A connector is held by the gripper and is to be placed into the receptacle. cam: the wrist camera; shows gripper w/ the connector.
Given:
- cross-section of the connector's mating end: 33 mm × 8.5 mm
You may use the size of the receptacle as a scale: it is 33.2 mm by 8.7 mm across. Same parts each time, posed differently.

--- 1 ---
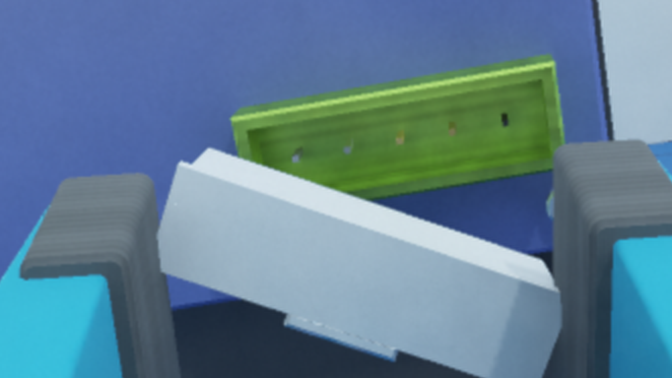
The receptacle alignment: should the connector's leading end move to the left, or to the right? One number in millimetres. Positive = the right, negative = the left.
2.3
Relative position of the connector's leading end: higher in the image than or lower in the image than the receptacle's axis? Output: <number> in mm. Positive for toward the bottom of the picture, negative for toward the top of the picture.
4.9
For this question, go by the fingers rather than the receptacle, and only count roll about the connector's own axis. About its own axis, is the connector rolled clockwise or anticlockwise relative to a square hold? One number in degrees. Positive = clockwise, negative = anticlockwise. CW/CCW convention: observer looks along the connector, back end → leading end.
22
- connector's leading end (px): (362, 246)

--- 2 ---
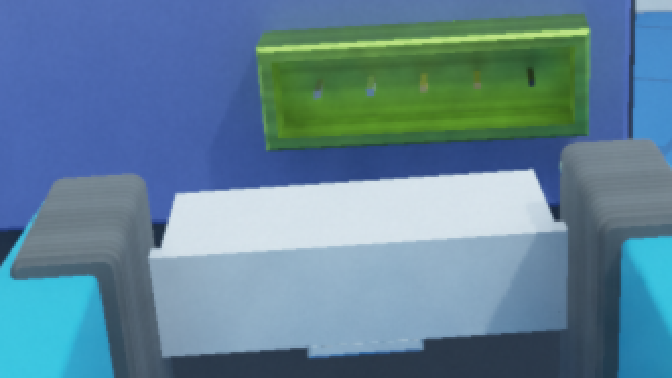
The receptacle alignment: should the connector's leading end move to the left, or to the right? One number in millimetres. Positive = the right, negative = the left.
5.2
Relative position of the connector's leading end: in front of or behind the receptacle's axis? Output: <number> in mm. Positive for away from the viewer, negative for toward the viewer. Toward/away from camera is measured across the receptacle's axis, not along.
4.5
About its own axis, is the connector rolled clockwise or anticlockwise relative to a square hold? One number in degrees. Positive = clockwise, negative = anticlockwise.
0
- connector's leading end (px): (357, 224)

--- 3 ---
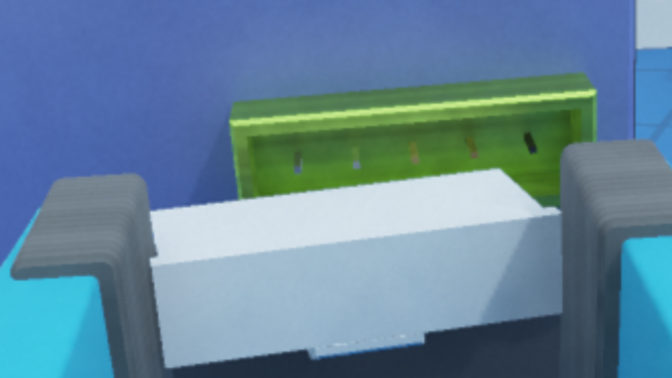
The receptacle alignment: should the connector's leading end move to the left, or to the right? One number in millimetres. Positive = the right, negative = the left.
9.0
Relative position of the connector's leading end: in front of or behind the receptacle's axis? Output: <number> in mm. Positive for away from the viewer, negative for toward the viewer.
2.0
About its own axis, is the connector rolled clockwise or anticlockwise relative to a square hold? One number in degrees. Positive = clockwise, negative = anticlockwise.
0
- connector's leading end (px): (330, 232)

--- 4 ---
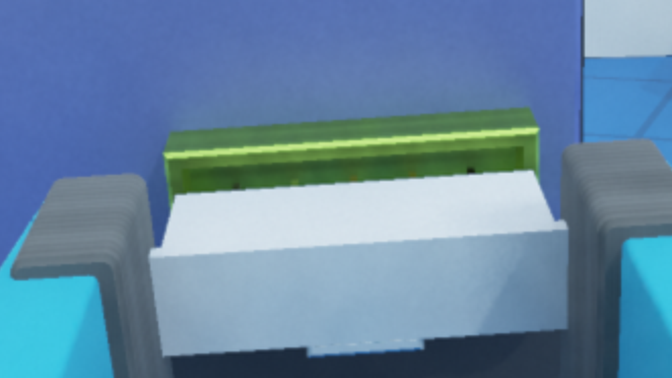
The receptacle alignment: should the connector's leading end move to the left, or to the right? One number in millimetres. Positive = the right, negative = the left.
0.0
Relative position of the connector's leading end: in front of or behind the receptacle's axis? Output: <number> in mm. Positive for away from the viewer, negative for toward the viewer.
0.1
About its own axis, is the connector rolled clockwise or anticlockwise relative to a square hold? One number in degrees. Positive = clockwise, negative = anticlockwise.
0
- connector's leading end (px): (357, 225)

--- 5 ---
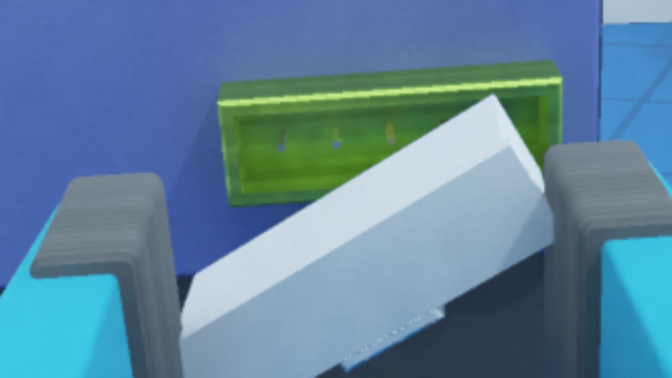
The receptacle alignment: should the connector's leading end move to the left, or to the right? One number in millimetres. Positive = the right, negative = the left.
3.7
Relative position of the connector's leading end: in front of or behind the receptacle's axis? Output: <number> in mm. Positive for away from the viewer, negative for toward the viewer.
0.1
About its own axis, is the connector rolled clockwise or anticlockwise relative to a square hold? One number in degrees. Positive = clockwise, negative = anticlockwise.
-29
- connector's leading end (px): (364, 223)

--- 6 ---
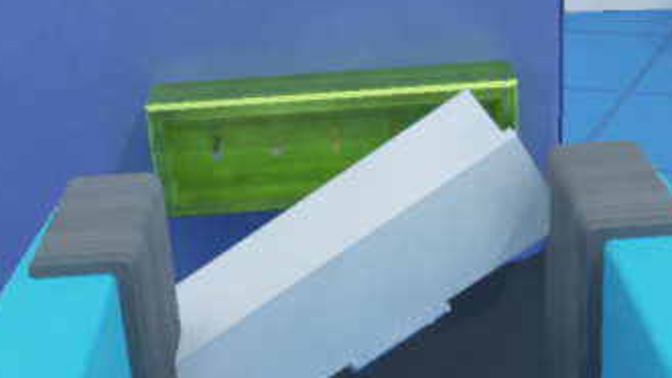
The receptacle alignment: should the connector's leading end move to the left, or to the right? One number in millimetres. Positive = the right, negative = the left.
-0.3
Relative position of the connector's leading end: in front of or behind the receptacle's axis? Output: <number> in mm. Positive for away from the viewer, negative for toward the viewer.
3.4
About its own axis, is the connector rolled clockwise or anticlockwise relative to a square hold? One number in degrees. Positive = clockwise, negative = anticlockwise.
-29
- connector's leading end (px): (340, 224)

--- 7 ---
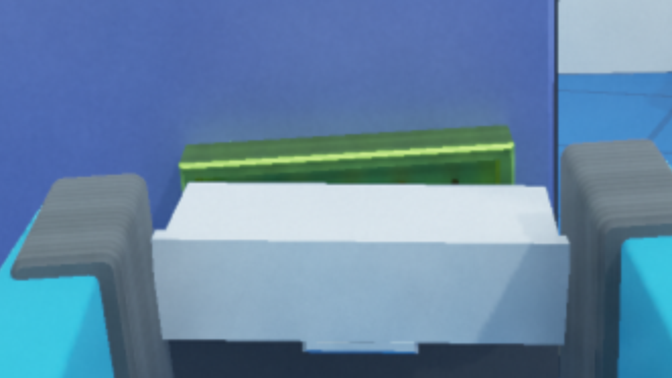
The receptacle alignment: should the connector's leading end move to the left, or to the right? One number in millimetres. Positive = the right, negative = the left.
-1.7
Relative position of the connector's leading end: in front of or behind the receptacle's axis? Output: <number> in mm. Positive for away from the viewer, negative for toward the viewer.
-5.8
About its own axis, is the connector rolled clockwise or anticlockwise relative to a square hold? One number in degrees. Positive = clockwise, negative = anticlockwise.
4
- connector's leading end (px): (366, 227)

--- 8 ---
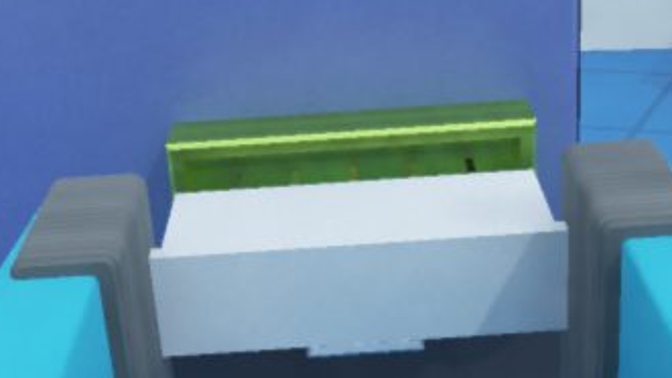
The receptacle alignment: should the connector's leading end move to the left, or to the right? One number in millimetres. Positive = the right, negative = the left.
0.0
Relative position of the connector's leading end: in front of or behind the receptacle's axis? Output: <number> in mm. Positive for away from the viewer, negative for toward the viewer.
0.0
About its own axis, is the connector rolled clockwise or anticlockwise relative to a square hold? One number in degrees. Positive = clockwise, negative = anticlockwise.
0
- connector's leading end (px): (357, 224)
